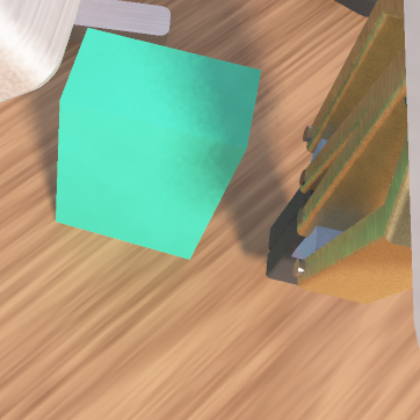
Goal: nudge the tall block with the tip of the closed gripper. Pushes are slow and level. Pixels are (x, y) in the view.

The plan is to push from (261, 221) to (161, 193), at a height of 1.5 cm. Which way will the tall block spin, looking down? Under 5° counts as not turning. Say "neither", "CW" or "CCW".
neither

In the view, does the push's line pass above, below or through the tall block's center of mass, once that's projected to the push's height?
Through it

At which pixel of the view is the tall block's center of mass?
(144, 156)

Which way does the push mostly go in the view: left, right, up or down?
left
